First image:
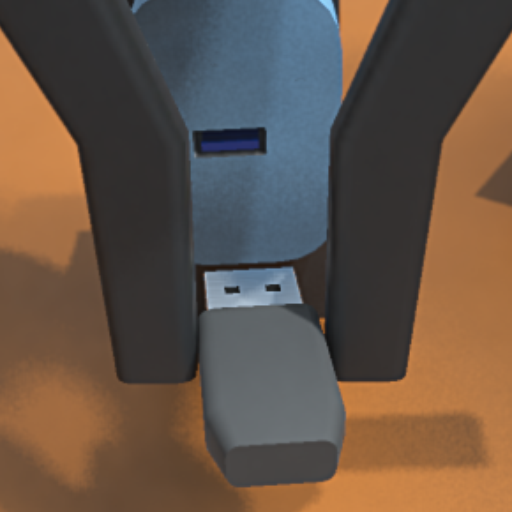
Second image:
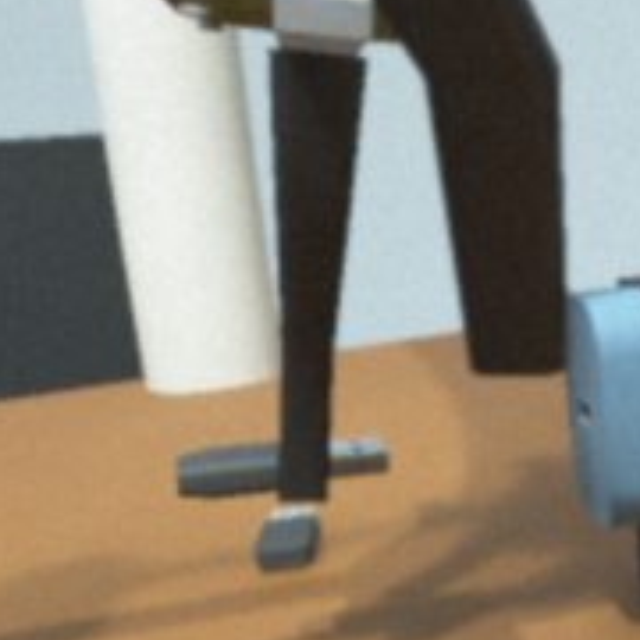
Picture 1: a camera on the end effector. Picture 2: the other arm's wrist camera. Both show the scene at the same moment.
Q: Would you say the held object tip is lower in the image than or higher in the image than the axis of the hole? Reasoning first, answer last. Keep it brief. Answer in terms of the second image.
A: Tip at (384, 454), hole at (583, 413)
Gap along the axis ≈ 41.9 mm
Pushed straight in, it lands at (588, 426)
Its miss has a component of 13.4 px toward the bottom of the picture
Scale that way ≈ 4.8 px/mm
Offset = 13.4 / 4.8 = 2.8 mm
Answer: lower

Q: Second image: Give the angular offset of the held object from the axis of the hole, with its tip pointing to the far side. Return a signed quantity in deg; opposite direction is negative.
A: 6

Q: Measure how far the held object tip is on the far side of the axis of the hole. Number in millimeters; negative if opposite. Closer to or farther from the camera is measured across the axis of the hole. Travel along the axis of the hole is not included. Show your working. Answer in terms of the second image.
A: The second image: tip at (384, 454), hole at (583, 413)
The first image: tip at (249, 283), hole at (229, 142)
Let g be the gap along the axis, d the offset away from the second image's camera, and s the offset downward in the second image
s ≈ 2.8 mm
In the second image it looks 40.5 mm out along the axis: 0.98 g + 0.2 d = 40.5
In the first image it looks 3.3 mm across the axis (right is positive): -0.95 d + 0.32 s = 3.3
Solving: g = 41.8 mm, d = -2.5 mm
Answer: -2.5

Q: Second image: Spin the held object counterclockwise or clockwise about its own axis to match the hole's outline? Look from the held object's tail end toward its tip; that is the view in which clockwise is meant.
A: counterclockwise

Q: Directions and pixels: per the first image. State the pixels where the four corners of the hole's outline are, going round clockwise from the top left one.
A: (191, 130), (266, 127), (267, 154), (194, 158)

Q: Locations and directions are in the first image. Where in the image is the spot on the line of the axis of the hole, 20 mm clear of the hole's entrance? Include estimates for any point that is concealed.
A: (227, 196)

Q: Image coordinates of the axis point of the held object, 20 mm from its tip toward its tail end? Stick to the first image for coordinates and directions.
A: (263, 363)

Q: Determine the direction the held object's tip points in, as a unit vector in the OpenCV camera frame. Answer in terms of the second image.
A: [0.94, -0.10, 0.31]

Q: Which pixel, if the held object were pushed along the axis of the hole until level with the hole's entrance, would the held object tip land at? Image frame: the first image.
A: (248, 154)
